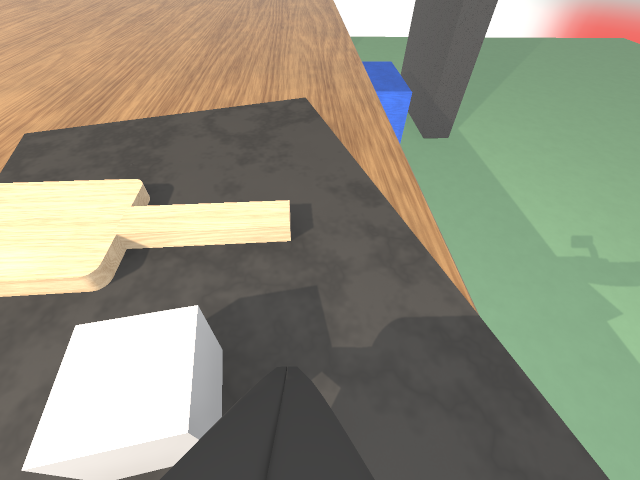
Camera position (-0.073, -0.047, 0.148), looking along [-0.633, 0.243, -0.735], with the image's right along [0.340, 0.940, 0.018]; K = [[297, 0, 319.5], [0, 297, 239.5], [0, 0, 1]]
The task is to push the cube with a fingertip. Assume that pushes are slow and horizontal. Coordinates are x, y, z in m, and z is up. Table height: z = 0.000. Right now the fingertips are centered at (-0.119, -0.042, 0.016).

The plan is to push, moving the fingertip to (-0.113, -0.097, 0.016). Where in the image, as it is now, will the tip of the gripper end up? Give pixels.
(150, 439)

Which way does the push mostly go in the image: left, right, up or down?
left

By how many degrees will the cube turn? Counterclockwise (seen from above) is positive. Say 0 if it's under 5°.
-57
